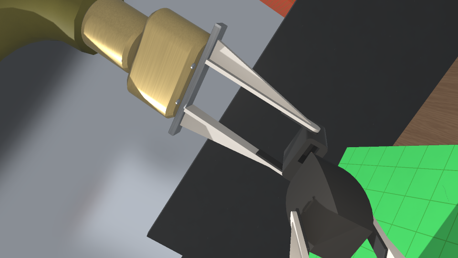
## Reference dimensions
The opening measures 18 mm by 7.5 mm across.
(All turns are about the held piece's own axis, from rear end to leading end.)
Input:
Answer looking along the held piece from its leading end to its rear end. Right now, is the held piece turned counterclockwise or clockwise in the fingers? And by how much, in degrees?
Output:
Counterclockwise, 28°
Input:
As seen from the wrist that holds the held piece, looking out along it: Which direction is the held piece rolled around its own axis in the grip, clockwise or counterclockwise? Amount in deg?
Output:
Clockwise, 28°
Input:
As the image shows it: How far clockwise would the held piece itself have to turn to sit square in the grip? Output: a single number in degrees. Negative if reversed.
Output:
-28
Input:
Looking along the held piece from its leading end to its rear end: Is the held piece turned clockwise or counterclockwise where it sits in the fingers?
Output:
Counterclockwise
